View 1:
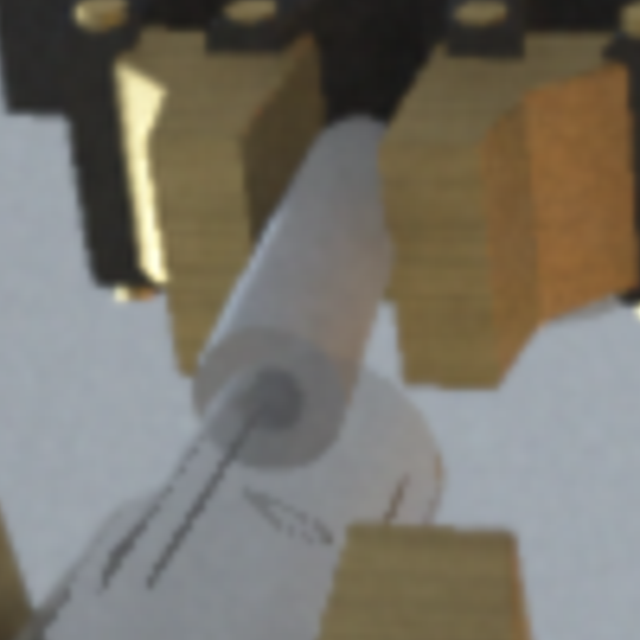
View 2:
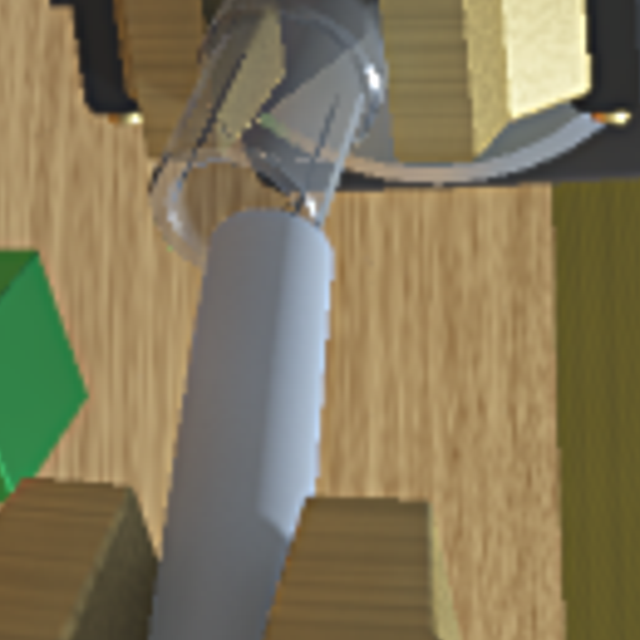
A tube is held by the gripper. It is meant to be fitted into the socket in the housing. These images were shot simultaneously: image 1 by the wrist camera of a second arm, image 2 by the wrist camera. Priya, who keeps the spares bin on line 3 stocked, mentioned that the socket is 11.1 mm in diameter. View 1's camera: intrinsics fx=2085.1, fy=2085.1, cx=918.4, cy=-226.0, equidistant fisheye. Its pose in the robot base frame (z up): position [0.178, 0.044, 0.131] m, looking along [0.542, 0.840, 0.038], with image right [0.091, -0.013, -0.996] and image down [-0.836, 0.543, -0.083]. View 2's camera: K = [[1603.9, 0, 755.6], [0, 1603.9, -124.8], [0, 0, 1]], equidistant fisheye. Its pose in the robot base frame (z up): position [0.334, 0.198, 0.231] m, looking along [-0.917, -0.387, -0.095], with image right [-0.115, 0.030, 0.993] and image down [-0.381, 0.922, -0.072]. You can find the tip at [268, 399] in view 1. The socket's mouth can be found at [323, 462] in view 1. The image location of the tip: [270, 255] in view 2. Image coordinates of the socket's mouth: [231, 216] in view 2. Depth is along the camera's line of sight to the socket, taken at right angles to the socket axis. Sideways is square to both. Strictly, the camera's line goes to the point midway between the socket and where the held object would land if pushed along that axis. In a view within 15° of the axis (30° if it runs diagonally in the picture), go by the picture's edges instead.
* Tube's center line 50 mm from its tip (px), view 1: [352, 196]
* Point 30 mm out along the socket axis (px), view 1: [419, 286]
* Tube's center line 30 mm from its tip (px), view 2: [237, 540]
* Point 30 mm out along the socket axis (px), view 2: [135, 461]
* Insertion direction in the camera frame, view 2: [-0.01, -0.44, 0.90]
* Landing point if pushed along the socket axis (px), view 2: [287, 207]
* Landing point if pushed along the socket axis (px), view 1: [241, 443]

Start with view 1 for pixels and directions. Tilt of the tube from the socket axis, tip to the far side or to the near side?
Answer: Near side

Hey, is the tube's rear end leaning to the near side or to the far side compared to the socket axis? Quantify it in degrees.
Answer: Far side, 7.3°

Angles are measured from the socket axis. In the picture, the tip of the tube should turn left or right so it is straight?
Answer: left

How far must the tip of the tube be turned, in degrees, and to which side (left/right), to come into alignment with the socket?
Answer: 4.2 degrees, left
